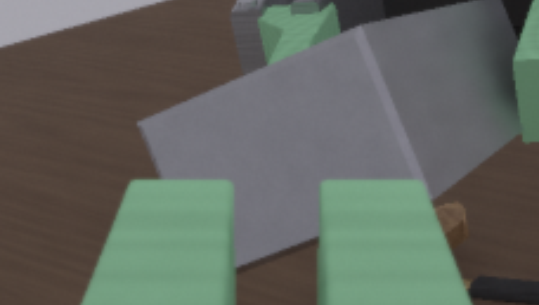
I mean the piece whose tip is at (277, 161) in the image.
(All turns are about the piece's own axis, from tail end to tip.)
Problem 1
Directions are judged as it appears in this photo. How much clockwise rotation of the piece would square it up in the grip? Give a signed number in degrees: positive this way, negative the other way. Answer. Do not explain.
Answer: 19.1

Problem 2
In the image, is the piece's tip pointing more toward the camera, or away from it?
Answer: Toward

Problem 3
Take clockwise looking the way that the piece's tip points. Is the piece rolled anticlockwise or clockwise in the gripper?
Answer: Clockwise
